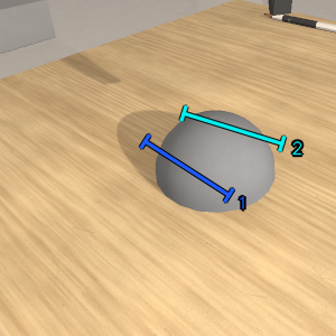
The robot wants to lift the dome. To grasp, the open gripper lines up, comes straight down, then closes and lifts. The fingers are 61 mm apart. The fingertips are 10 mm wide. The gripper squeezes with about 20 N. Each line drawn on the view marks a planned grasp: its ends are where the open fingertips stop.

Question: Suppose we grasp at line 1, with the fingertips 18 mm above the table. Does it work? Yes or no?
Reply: No
